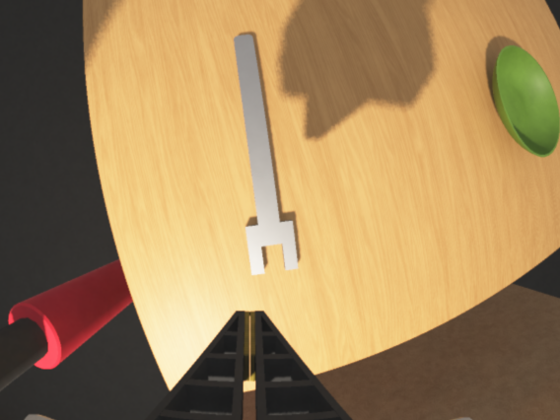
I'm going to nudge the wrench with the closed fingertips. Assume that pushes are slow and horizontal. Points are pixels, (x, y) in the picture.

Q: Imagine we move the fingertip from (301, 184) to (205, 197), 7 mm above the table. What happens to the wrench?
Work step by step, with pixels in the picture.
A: In the picture, it goes mostly left.
The center of mass is at (259, 157).
The push's line passes below the center of mass.
Pushing left, below the center of mass, turns it clockwise.
Answer: It slides, and turns clockwise by about 30° (seen from above).
